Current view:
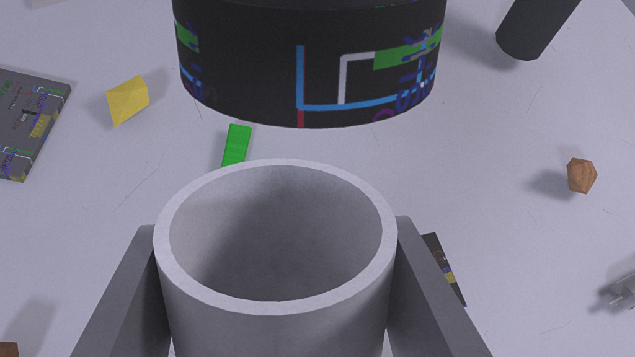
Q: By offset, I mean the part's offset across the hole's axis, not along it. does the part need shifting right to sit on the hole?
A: no

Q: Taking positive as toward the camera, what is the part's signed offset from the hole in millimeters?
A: +2.1 mm
